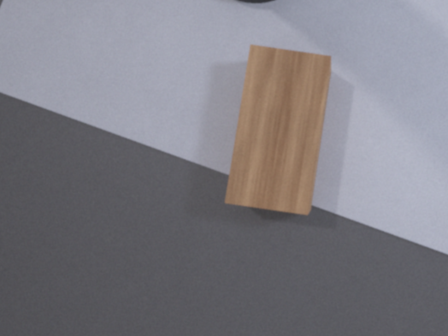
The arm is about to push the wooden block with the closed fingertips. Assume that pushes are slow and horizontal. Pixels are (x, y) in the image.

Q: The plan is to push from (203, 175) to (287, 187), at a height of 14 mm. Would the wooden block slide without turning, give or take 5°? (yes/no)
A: no
